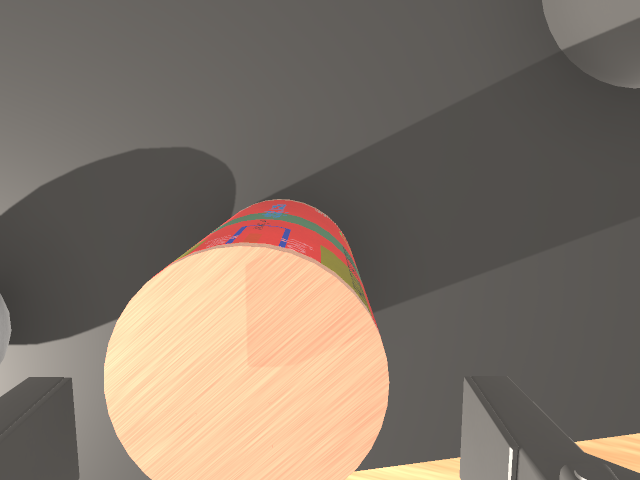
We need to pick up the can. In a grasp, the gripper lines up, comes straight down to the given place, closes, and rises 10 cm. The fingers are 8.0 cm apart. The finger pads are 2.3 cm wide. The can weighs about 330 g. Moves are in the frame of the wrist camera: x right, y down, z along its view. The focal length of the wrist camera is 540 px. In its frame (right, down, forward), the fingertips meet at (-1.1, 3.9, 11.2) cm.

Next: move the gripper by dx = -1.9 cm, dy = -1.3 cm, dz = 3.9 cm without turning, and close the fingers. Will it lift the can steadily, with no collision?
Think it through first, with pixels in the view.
Open fingertips: (72, 334) and (359, 334)
Their height above the table: 9.5 cm
Way in: a finger hits the can at (369, 328).
Answer: No.
